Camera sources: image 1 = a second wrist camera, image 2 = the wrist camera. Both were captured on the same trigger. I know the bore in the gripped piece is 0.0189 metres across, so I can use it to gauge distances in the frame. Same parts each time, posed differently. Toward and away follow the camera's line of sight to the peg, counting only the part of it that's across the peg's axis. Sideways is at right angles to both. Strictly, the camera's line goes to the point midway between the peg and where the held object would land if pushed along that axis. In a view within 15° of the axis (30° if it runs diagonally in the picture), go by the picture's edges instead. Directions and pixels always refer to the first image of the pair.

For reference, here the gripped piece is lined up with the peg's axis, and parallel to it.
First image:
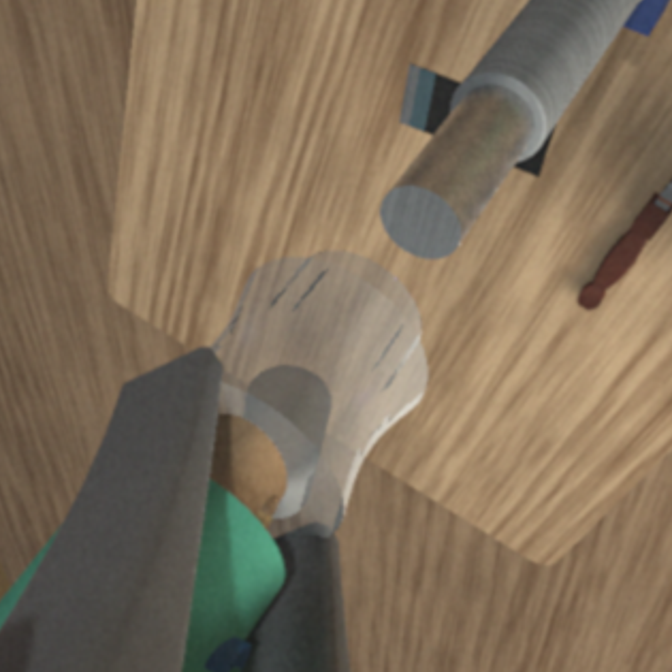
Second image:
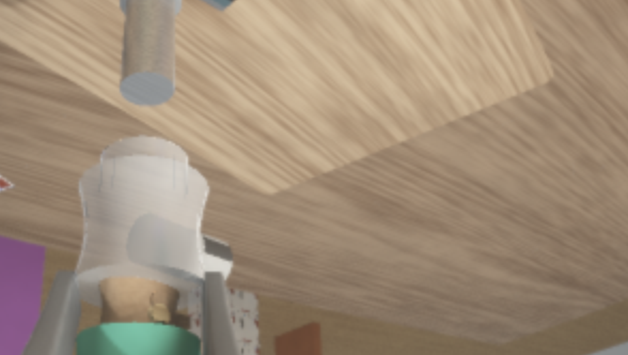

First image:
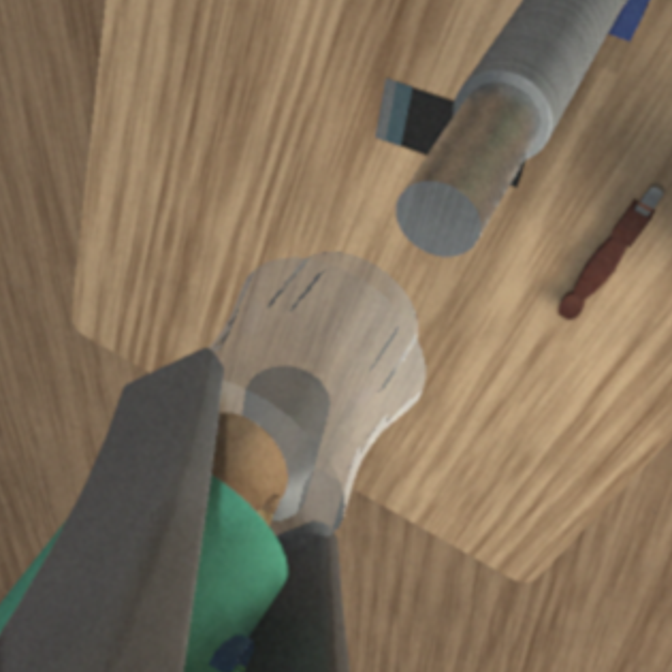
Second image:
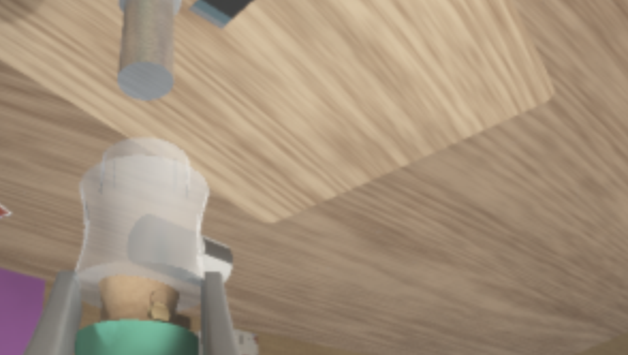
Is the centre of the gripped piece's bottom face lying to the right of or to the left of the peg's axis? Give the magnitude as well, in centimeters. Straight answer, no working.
left, 0.44 cm
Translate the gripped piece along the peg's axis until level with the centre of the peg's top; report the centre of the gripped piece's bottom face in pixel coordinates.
(405, 229)

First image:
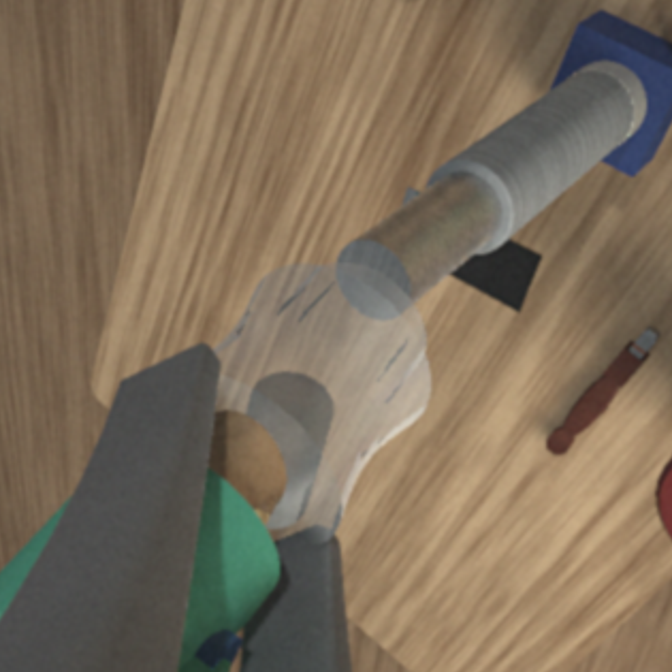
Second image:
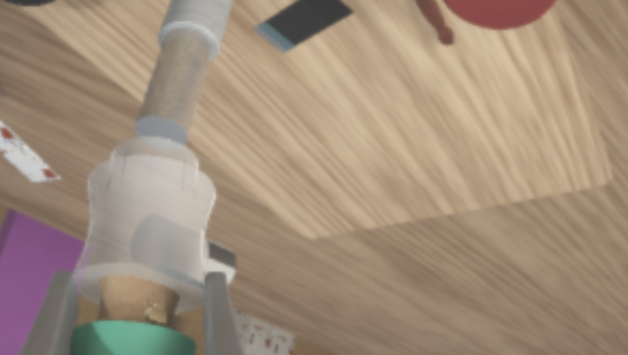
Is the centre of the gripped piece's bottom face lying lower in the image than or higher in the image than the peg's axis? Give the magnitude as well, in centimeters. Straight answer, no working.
lower, 0.51 cm
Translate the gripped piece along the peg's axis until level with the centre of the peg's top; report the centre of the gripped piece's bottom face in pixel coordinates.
(405, 286)

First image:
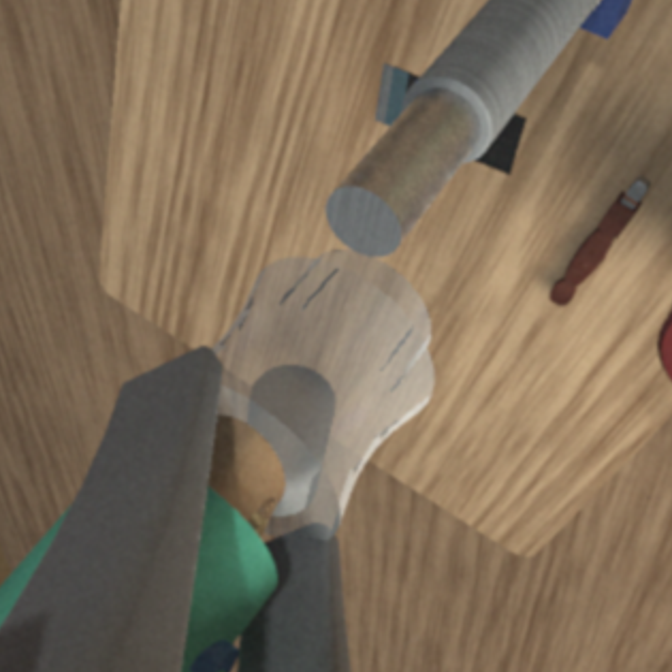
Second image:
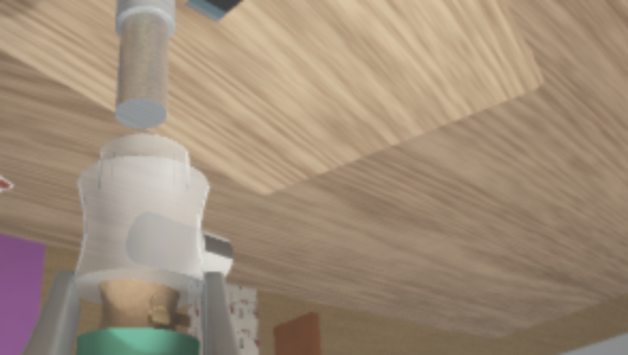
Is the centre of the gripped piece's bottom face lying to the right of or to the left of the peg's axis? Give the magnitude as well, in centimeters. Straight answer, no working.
right, 1.13 cm
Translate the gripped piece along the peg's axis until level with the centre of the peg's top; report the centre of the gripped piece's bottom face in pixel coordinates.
(431, 223)

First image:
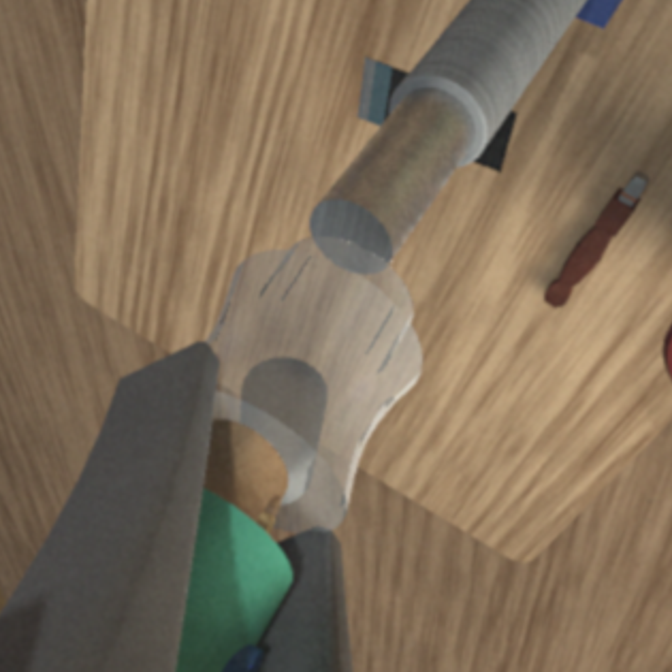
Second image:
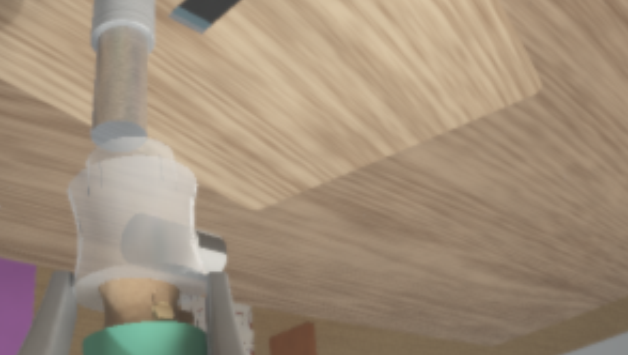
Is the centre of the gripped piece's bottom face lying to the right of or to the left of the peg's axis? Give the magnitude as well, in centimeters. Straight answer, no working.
right, 0.55 cm
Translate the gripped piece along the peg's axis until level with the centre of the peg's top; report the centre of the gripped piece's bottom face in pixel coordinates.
(374, 251)
